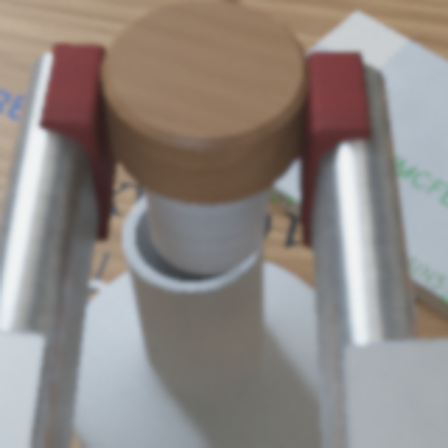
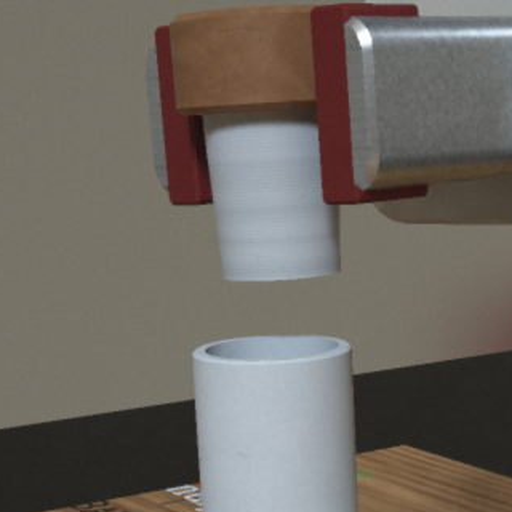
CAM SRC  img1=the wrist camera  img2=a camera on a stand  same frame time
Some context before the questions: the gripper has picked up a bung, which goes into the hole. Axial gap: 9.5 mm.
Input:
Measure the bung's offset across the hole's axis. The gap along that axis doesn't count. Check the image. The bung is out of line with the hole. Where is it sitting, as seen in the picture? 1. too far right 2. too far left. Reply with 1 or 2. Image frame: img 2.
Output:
1

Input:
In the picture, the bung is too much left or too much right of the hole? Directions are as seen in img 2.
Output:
Too much right

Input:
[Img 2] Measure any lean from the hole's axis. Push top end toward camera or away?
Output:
toward

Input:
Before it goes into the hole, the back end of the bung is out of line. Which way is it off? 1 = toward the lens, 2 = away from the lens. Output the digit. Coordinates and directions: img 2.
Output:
2

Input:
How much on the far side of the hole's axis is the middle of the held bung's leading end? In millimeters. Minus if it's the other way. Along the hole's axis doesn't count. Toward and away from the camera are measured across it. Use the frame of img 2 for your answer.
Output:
5.6

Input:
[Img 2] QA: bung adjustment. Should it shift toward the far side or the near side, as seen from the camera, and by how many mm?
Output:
Near side, 5.6 mm

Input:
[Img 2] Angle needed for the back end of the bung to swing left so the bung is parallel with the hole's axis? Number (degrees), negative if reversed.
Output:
-1

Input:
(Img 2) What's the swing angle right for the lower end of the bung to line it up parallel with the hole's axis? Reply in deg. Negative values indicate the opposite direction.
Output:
-1
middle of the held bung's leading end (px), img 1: (207, 227)
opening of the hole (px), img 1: (192, 234)
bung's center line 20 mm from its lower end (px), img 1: (206, 144)
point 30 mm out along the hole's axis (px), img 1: (181, 112)
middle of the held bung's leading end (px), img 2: (282, 274)
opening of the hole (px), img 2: (271, 347)
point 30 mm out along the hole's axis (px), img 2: (260, 128)
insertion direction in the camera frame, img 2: [0.03, 0.97, 0.25]
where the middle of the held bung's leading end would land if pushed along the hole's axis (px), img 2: (285, 340)
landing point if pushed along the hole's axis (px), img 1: (210, 261)
